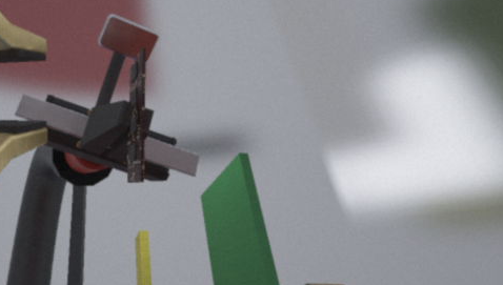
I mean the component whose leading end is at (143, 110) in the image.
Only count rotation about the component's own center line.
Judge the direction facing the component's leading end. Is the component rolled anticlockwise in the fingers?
yes
